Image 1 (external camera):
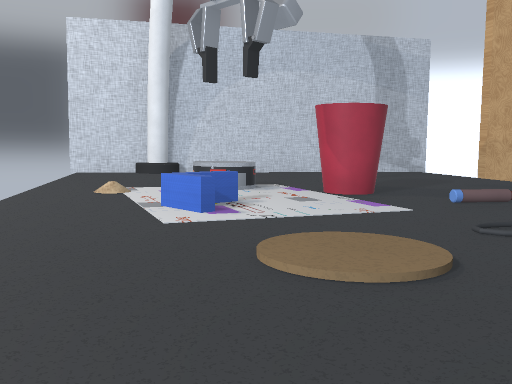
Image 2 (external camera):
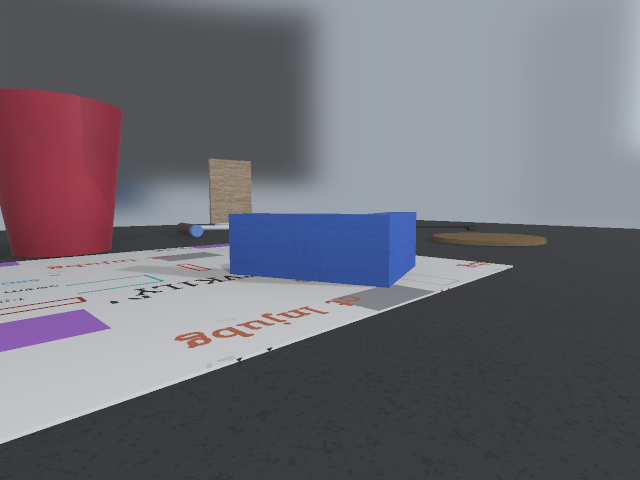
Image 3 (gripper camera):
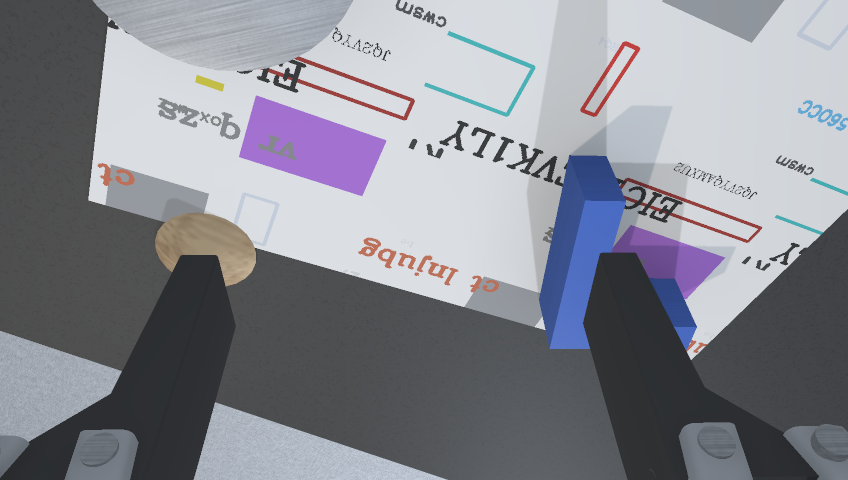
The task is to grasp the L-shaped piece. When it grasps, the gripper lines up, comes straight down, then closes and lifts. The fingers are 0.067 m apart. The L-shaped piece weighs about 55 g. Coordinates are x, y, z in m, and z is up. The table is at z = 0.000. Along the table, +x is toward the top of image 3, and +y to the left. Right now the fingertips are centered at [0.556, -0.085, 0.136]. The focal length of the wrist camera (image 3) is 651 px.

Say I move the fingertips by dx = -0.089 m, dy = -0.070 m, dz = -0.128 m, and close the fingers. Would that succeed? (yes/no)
yes

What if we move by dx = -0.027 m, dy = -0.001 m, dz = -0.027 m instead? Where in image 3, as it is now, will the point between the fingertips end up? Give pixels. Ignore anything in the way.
[415, 294]

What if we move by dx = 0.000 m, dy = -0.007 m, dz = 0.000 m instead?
[448, 291]
